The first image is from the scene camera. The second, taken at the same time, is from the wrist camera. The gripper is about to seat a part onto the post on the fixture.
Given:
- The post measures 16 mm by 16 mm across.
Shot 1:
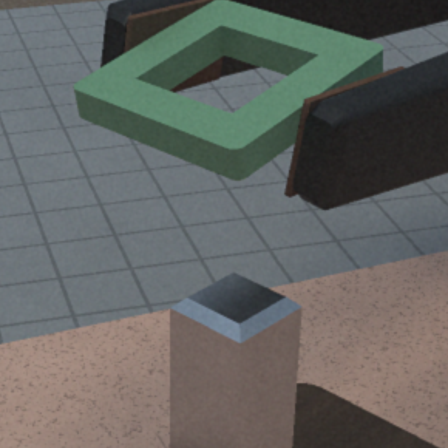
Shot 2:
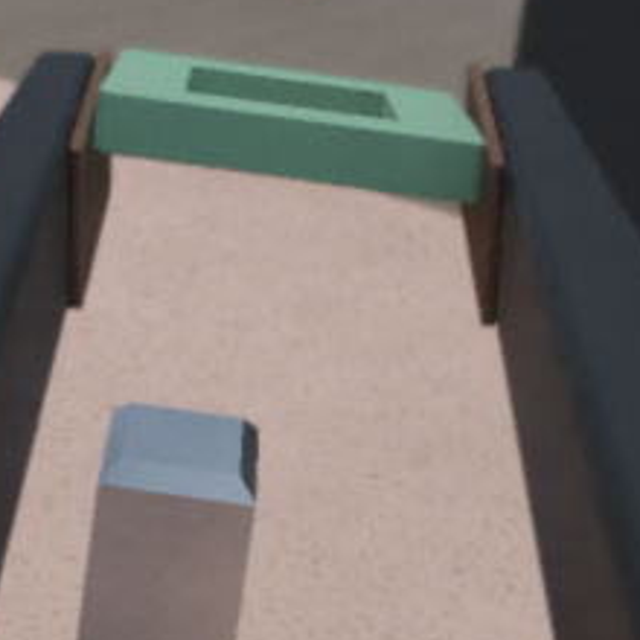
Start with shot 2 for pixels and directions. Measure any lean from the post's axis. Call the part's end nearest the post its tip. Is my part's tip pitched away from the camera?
No.

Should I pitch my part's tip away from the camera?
Yes.

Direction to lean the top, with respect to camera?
Toward the camera.

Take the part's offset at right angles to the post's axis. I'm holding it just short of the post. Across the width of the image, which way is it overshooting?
To the right.

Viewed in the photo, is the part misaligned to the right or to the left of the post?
Right

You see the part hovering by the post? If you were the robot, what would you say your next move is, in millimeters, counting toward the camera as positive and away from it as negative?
-3 mm
